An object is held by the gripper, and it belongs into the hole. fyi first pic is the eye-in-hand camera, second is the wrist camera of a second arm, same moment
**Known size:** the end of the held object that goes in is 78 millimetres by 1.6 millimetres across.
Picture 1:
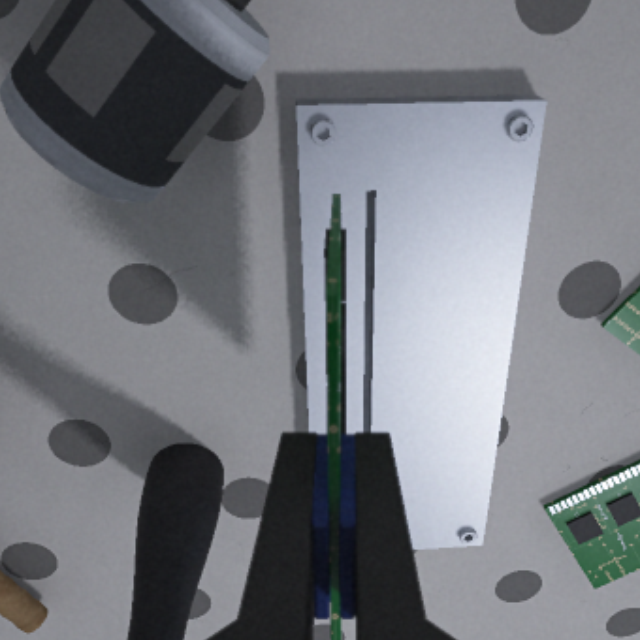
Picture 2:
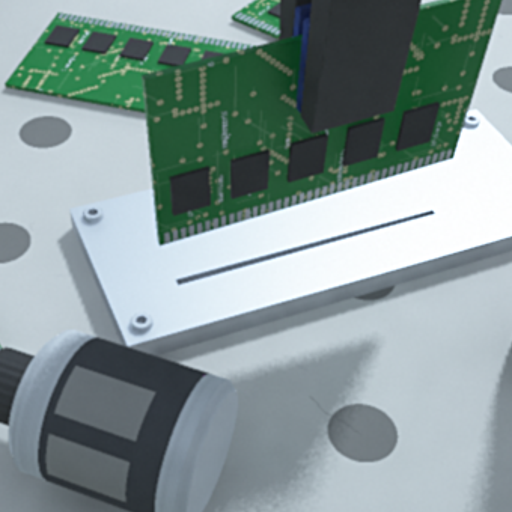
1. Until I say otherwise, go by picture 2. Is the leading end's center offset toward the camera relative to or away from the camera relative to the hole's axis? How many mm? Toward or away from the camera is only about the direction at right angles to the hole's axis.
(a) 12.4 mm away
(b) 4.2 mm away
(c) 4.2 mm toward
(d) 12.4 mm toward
d
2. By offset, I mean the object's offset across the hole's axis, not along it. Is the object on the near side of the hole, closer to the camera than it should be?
Yes
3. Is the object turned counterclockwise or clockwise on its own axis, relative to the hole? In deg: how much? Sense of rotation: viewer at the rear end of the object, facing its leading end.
Clockwise, 0.3 degrees
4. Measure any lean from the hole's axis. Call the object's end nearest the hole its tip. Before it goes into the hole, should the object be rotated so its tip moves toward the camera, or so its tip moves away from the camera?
It should be rotated so its tip moves toward the camera.
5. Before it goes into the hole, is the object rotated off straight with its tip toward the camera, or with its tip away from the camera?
It's rotated with its tip away from the camera.
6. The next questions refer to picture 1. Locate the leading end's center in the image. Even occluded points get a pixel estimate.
(337, 375)
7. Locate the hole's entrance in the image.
(368, 341)
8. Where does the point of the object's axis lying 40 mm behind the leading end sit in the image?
(335, 501)
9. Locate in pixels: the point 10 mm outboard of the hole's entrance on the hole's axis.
(373, 361)
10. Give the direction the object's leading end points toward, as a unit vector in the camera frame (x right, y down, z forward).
[0.00, -0.46, 0.89]
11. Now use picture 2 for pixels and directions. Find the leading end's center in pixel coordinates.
(310, 199)
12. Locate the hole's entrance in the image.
(311, 245)
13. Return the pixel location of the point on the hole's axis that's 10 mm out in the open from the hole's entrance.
(314, 218)
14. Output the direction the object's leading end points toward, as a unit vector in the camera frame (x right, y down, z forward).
[0.00, 0.55, 0.83]
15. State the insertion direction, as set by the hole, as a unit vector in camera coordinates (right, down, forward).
[-0.02, 0.63, 0.78]
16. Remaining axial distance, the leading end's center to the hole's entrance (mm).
27.0 mm
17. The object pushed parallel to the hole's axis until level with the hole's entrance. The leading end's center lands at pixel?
(300, 276)
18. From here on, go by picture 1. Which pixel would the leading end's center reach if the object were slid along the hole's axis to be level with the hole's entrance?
(329, 316)
